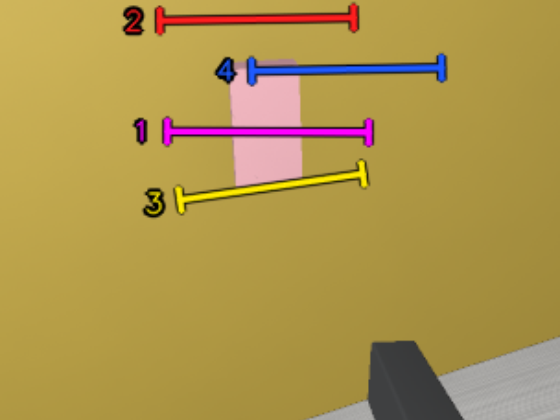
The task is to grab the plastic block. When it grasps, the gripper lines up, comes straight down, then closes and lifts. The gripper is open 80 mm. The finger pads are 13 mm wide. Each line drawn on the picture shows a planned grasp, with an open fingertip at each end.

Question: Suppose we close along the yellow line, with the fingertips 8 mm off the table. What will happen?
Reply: It's held firmly, and lifts cleanly.
